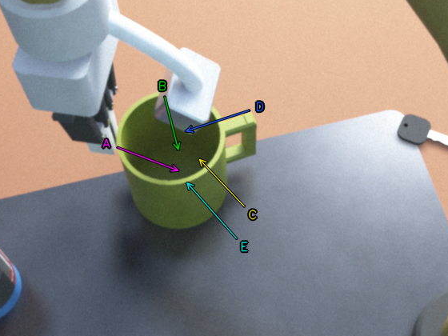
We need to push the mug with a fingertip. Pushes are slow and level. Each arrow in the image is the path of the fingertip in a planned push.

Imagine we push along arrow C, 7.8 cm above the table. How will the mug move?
It slides along with almost no turn.
